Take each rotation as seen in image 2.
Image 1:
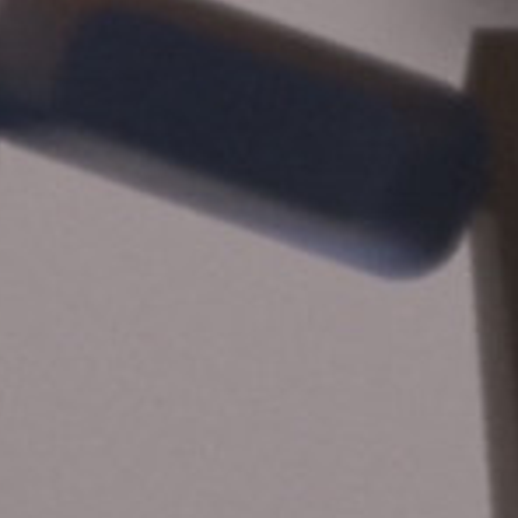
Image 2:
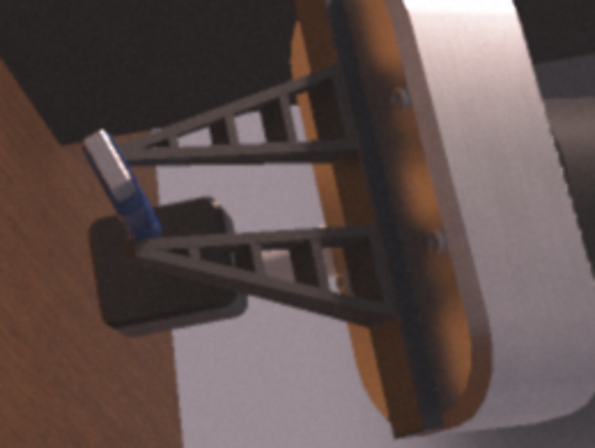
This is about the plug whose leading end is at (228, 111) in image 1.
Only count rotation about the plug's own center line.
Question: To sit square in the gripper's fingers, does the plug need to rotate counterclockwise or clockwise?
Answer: clockwise
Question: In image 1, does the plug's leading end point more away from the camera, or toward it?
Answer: away
